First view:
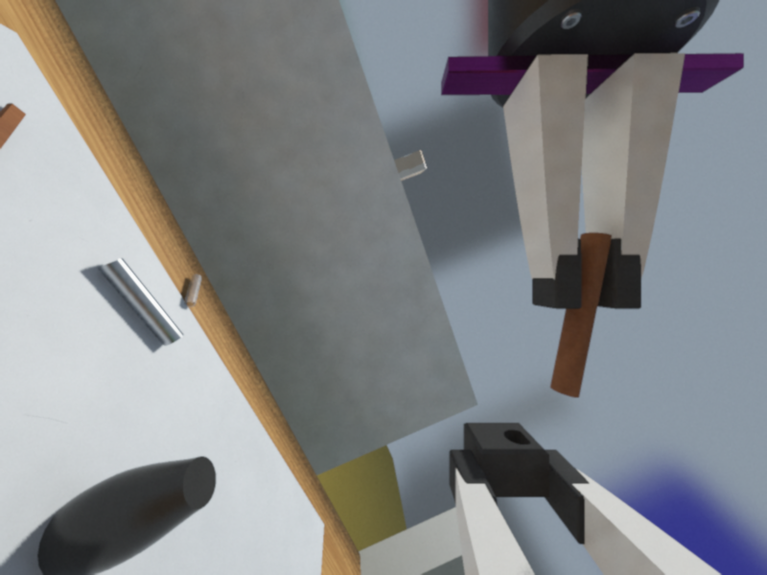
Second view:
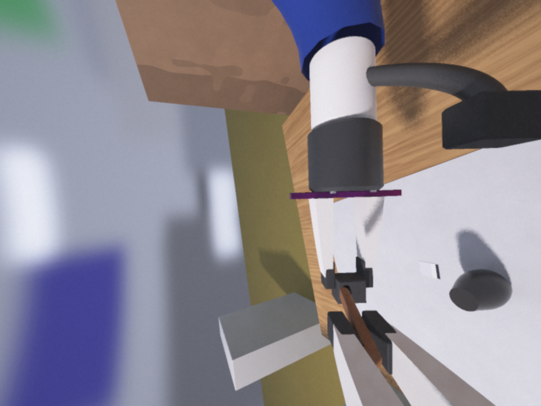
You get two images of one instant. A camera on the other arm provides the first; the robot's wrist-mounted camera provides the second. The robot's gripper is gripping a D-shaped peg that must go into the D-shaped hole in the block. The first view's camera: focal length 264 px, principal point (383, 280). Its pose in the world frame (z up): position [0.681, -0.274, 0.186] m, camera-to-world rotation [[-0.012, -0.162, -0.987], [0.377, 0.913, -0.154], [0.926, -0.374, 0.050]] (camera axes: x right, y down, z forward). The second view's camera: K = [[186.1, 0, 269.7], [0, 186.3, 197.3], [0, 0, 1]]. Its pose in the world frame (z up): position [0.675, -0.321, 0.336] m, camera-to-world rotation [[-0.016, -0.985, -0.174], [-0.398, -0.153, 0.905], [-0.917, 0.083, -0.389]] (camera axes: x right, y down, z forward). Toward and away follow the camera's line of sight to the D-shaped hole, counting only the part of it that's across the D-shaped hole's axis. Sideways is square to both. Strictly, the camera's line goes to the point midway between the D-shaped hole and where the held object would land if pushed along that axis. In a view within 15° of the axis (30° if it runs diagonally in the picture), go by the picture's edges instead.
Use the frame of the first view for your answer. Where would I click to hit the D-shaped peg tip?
(564, 391)
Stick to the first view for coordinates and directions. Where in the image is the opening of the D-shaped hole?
(517, 436)
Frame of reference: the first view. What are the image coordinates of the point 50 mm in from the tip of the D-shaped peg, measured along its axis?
(591, 256)
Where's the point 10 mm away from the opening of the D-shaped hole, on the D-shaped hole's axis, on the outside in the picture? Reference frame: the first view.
(517, 412)
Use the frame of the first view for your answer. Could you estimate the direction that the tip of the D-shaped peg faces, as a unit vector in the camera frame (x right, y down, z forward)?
[-0.19, 0.98, 0.01]
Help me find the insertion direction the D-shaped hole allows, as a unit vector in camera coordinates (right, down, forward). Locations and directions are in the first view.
[0.00, 1.00, 0.00]
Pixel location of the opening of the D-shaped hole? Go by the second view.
(346, 290)
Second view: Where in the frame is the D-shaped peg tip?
(343, 293)
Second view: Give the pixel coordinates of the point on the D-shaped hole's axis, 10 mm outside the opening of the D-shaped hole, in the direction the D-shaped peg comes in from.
(351, 297)
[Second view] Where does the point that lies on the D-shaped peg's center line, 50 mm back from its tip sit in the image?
(365, 345)
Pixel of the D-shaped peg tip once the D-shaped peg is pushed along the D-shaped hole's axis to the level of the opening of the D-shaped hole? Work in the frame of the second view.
(332, 279)
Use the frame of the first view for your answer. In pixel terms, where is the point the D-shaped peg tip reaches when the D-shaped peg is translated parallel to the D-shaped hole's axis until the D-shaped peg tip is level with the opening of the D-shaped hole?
(564, 454)
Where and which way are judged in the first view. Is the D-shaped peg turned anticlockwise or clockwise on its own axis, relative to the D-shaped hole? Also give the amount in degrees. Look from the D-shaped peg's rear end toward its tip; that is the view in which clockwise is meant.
clockwise, 0.8 degrees
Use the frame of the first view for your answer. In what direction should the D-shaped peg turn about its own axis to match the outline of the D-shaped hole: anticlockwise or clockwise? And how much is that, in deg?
anticlockwise, 0.8 degrees
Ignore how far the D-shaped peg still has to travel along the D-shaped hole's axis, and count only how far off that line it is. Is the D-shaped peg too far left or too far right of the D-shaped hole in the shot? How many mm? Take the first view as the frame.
Right, 15 mm
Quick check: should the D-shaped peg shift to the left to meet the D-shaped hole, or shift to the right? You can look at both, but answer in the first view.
It should shift to the left.
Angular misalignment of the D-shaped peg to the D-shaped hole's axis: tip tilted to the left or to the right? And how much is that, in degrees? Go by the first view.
left, 9.8 degrees
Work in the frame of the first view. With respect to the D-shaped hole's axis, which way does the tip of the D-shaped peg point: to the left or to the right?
left
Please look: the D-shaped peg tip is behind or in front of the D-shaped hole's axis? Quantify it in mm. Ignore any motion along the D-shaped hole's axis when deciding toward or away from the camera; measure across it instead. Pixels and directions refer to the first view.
in front, 3 mm
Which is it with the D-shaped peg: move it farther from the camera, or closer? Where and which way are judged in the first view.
Move it farther from the camera, 3 mm.
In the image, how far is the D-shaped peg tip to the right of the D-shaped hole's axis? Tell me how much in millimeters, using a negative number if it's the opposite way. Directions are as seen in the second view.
-3
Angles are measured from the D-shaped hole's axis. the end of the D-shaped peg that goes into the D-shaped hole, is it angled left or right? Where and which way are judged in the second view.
right
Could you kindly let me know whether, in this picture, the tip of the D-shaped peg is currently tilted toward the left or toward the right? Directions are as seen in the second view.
The tip is tilted toward the right.
